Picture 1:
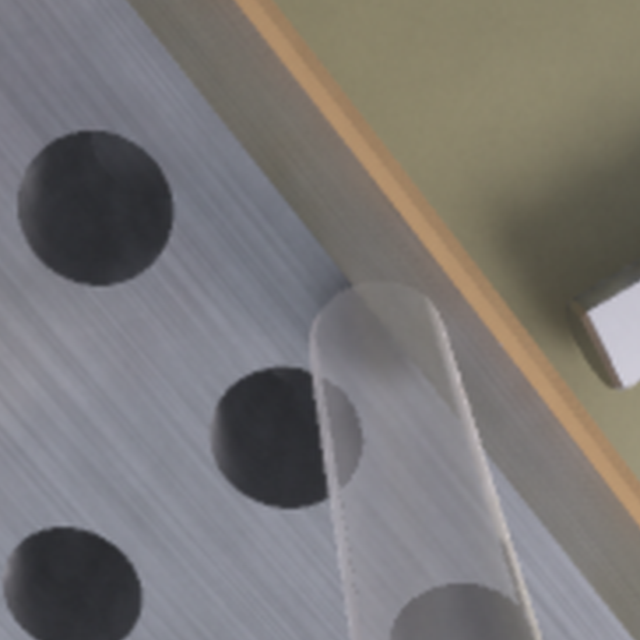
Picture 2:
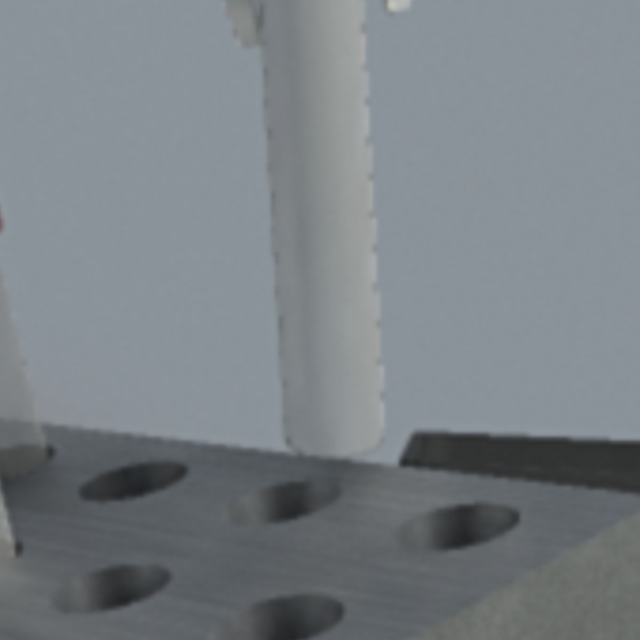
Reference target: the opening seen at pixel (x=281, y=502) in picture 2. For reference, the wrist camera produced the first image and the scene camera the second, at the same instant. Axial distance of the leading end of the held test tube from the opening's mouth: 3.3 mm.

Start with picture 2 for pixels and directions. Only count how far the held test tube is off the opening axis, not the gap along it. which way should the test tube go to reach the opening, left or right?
left

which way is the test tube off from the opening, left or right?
right

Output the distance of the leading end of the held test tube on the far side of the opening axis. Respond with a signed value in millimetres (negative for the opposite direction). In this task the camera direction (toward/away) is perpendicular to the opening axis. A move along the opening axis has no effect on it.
15.4

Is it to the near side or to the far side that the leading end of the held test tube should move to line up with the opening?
Near side

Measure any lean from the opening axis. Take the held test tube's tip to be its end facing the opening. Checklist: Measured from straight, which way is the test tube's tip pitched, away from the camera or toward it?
The tip is pitched 5° away from the camera.

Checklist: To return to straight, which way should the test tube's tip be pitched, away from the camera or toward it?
The tip should be pitched 5° toward the camera.

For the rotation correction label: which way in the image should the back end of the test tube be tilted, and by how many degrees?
Left, 9°

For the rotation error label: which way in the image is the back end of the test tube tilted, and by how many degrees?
Right, 9°
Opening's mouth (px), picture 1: (285, 439)
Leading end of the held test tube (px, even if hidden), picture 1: (376, 339)
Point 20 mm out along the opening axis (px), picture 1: (268, 510)
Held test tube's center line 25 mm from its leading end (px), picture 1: (399, 443)
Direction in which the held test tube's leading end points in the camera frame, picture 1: [-0.17, -0.53, 0.83]
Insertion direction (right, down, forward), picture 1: [-0.02, -0.44, 0.90]
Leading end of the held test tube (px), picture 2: (334, 442)
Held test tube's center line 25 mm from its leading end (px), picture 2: (327, 300)
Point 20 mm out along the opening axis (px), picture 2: (254, 385)
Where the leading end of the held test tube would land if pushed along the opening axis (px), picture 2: (339, 461)
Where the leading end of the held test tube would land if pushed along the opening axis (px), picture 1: (377, 330)

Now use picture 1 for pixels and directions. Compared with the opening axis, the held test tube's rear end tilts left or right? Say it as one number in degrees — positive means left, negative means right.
-10

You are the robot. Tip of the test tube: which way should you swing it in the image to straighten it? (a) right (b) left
a
